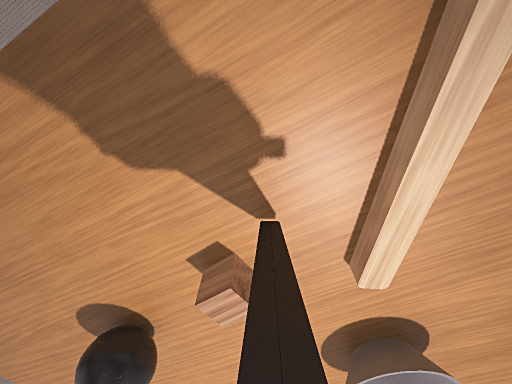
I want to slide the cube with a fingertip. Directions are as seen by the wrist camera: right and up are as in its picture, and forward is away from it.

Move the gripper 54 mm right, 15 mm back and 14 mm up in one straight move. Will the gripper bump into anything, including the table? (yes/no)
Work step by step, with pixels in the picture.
Path of the gripper's tip: (269, 223) to (351, 205)
Height above the table: 5 mm to 10 mm
Nothing is in the way.
Answer: no

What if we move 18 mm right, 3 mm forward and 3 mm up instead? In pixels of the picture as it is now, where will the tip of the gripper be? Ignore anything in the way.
(293, 218)
